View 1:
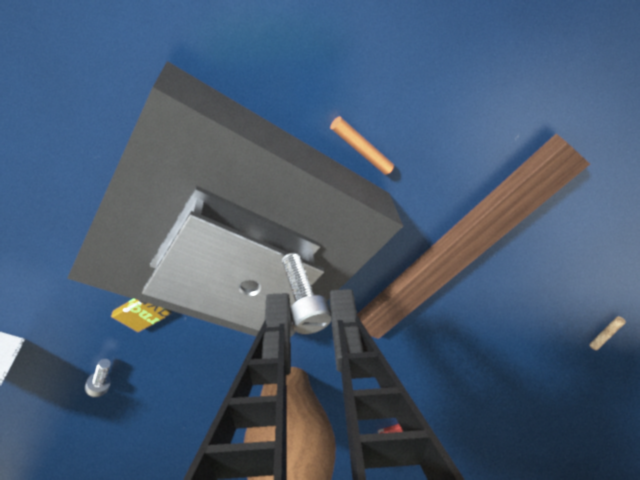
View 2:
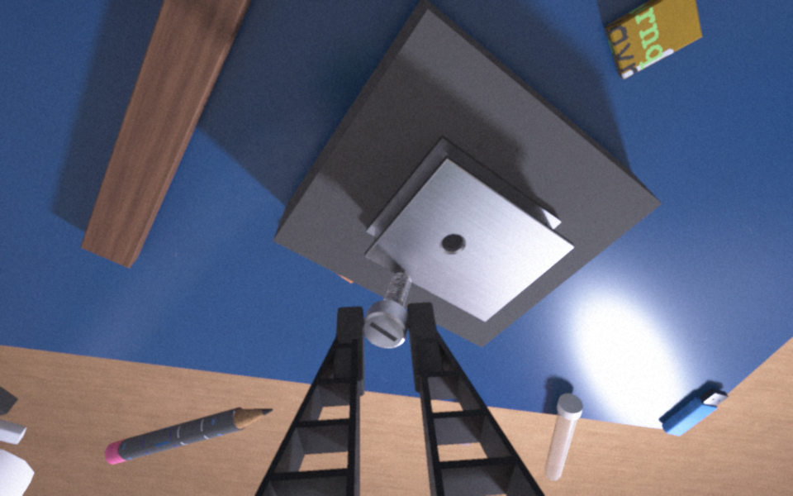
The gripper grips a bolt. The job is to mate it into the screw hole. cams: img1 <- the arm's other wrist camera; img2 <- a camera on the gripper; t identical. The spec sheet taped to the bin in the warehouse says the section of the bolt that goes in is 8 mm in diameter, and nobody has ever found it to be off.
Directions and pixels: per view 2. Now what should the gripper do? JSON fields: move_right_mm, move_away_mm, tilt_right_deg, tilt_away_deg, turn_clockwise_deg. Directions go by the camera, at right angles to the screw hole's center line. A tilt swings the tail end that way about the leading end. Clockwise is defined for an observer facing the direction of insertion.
{"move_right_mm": 20.9, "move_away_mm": -14.7, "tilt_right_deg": 11, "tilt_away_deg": 10, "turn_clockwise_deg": 0}
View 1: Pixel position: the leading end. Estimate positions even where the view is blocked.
(290, 259)
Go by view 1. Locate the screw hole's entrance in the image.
(249, 287)
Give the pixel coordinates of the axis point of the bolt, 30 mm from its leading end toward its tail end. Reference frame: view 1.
(312, 319)
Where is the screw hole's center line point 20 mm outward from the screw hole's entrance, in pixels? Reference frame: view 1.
(248, 324)
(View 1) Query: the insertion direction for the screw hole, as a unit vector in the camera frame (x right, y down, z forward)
[-0.11, -0.65, 0.75]
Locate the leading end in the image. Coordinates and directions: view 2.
(401, 280)
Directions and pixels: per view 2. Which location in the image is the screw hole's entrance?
(452, 244)
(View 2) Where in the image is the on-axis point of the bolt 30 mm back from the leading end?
(384, 328)
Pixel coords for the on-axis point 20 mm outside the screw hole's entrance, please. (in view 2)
(459, 279)
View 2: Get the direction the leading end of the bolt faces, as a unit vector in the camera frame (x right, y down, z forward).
[0.20, -0.47, 0.86]
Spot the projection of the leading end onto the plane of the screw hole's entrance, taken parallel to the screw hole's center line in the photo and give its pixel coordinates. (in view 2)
(401, 278)
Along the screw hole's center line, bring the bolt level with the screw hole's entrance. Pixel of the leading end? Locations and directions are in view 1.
(290, 257)
